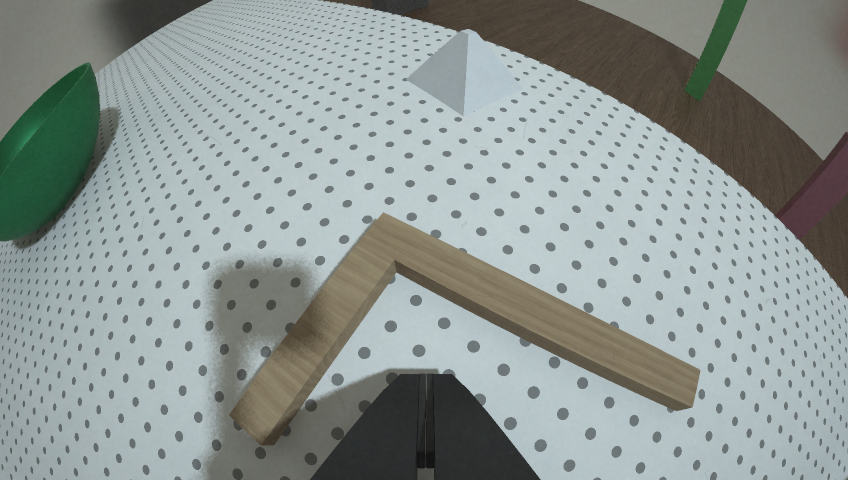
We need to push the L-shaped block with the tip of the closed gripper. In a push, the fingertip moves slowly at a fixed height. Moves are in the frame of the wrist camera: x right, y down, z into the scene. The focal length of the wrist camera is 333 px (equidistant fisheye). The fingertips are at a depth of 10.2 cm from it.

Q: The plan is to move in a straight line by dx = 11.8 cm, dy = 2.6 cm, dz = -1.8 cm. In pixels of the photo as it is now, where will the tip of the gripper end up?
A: [715, 418]

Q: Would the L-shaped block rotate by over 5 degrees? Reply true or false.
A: false
